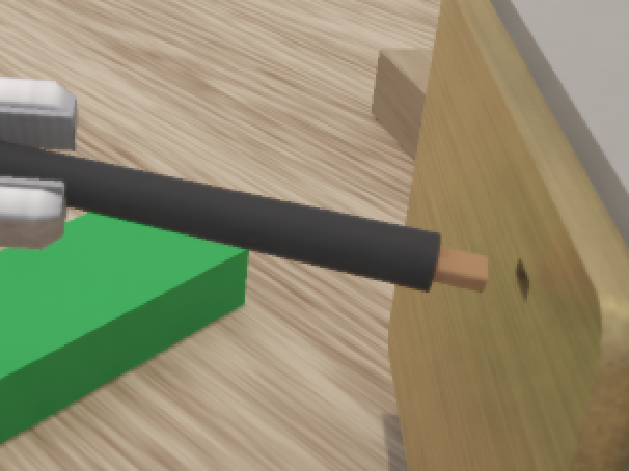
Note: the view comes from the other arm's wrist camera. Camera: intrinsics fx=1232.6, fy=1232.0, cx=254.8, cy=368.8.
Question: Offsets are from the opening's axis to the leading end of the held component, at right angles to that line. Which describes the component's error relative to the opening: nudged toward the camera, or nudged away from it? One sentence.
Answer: It's nudged away from the camera.
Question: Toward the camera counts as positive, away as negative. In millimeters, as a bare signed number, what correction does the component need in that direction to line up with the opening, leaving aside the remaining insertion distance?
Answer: 1.6
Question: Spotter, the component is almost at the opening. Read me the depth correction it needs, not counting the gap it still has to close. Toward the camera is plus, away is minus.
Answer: +1.6 mm
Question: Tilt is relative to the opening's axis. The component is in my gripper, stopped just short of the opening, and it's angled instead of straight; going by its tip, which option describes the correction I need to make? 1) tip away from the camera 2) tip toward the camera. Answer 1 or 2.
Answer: 1
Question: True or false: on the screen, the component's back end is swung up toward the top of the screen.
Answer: True
